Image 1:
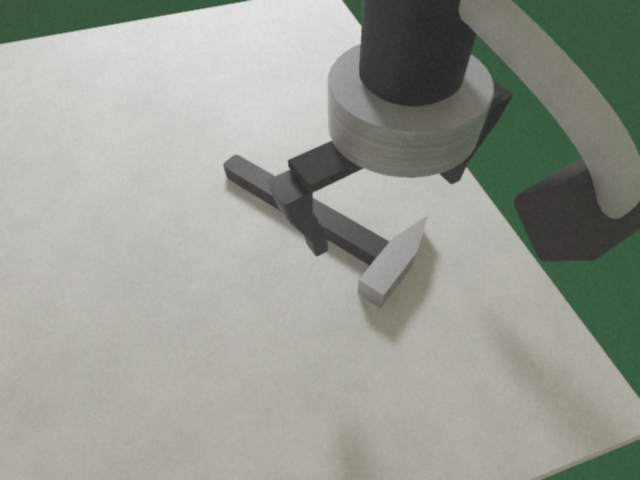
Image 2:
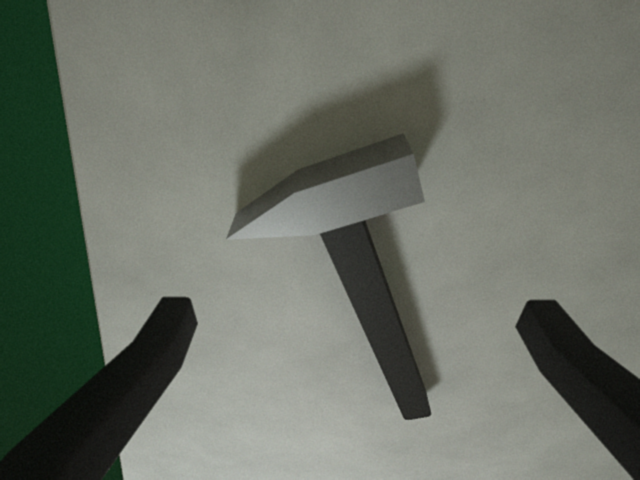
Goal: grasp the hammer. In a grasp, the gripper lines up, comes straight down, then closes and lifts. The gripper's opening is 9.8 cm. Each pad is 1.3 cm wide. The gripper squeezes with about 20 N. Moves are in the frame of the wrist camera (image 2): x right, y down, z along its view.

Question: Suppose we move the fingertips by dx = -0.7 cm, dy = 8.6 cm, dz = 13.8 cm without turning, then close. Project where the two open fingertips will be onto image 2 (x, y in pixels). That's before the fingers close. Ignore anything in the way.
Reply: (253, 398) and (398, 400)

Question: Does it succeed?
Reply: No.
